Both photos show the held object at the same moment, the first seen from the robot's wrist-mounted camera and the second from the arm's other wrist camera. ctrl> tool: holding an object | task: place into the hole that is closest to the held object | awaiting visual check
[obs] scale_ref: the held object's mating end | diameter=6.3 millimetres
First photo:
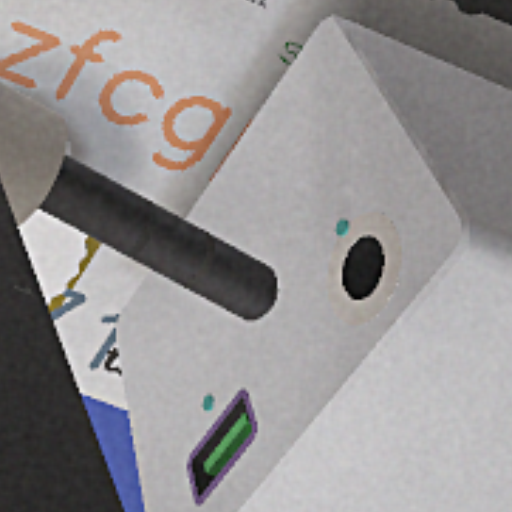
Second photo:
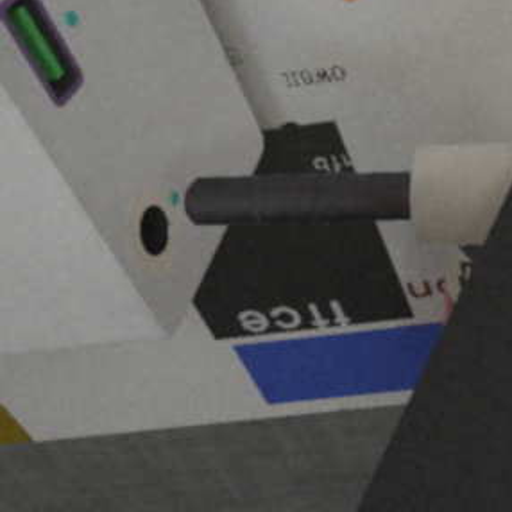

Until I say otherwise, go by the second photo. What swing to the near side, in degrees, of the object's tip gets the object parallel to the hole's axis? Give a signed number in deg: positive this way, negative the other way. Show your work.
If it were straight, the object would be seen about 60° from end-on
It's seen about 65° from end-on
Its tail end leans 65 - 60 = 5° to the far side, so its tip points to the near side
Final answer: -5
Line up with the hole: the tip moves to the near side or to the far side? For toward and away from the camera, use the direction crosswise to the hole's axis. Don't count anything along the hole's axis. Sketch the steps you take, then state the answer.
The second photo: tip at (191,201), hole at (154,230)
The first photo: tip at (264,296), hole at (362,267)
Let g be the gap along the axis, d the offset away from the second photo's camera, and s the offset downward in the second photo
s ≈ -3.2 mm
In the second photo it looks 4.5 mm out along the axis: 0.85 g + 0.53 d + 0.01 s = 4.5
In the first photo it looks 6.9 mm across the axis (down is positive): -0.95 d - 0.32 s = 6.9
Solving: g = 9.2 mm, d = -6.2 mm
Final answer: far side
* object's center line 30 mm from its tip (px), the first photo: (32,170)
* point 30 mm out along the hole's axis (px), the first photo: (117,168)
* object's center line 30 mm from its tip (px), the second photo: (420,195)
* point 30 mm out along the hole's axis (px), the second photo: (363,205)
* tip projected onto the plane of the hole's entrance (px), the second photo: (125,209)
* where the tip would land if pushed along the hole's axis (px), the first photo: (338,326)
